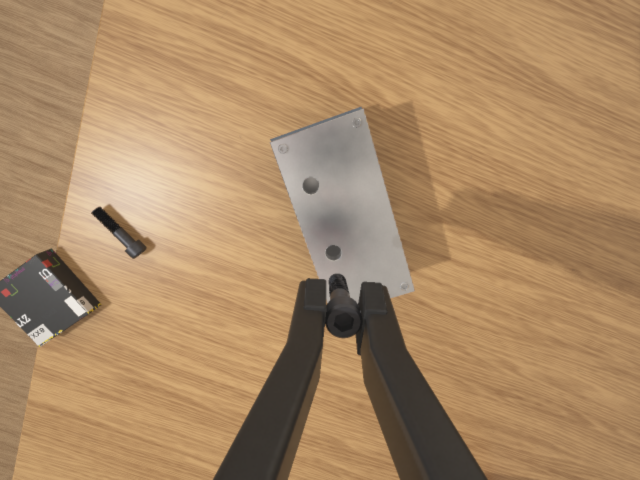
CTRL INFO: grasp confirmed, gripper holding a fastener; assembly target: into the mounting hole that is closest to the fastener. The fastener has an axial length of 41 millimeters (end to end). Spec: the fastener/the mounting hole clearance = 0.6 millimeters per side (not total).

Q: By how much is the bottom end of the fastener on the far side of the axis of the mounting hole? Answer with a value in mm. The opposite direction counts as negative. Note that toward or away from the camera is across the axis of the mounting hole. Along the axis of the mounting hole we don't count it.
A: -1.6

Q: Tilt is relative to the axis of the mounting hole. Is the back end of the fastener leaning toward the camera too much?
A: Yes

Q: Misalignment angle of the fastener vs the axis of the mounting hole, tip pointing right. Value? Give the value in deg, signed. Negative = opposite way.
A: -1
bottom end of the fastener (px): (337, 281)
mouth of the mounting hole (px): (333, 253)
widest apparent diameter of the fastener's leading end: 17 px
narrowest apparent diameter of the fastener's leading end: 16 px
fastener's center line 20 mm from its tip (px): (340, 298)
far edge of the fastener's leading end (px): (338, 289)
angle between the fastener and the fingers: 20°
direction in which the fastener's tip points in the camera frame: [0.01, -0.23, 0.97]
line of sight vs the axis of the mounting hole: 17°
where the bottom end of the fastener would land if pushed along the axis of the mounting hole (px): (333, 250)
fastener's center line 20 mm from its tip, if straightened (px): (339, 300)
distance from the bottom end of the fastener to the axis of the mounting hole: 1.6 mm
